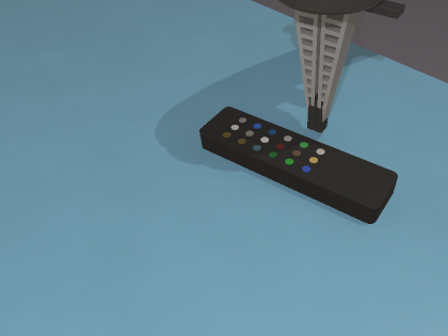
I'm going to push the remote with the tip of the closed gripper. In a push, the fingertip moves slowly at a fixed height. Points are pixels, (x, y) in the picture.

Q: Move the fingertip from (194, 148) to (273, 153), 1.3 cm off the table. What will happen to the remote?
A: It slides, and turns clockwise by about 15° (seen from above).
